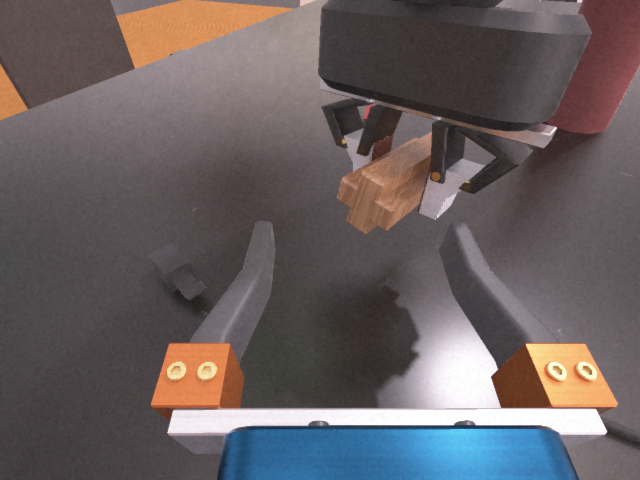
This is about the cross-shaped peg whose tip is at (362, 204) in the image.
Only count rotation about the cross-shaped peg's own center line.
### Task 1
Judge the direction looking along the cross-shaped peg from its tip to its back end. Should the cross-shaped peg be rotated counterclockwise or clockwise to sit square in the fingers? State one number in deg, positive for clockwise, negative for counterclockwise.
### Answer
-10
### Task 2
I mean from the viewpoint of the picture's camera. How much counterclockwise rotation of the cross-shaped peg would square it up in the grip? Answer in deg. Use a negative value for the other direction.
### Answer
10
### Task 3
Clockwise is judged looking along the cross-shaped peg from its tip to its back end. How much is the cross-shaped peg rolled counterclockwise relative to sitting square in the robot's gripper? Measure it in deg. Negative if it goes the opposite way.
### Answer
-10
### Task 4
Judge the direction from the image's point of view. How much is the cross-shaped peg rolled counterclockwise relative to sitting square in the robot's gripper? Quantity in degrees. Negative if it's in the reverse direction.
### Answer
-10
